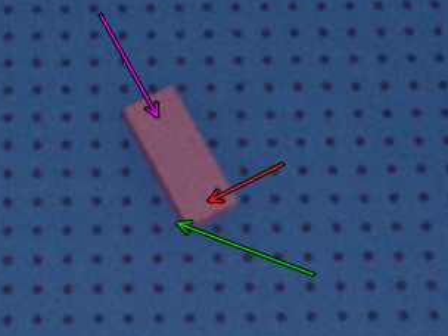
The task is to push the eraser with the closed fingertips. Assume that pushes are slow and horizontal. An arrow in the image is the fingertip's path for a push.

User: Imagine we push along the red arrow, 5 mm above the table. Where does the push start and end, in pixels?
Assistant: From (282, 164) to (209, 200)

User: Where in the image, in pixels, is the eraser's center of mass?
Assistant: (178, 159)

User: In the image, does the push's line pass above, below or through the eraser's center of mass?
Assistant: Below it

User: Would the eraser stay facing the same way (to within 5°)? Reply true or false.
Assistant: false
